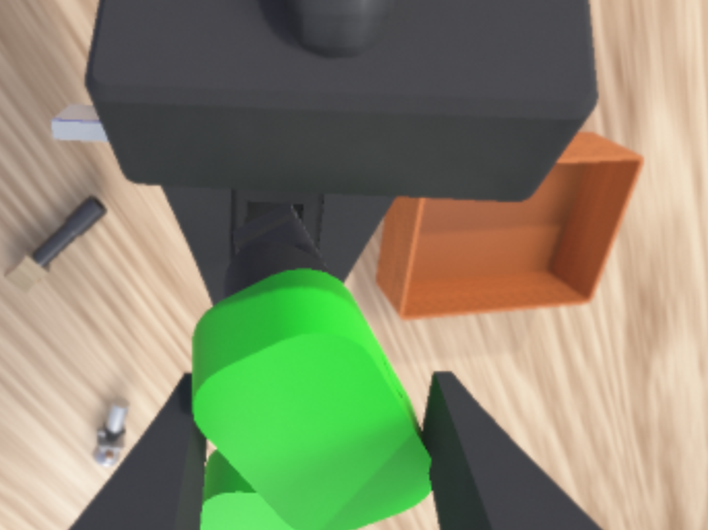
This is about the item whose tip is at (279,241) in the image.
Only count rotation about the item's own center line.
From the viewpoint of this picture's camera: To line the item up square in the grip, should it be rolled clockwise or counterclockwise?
clockwise
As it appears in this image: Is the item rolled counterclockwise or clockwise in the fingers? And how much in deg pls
counterclockwise, 27 degrees
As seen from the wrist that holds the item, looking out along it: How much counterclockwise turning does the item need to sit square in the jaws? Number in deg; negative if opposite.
-27
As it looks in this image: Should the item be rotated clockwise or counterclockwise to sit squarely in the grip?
clockwise
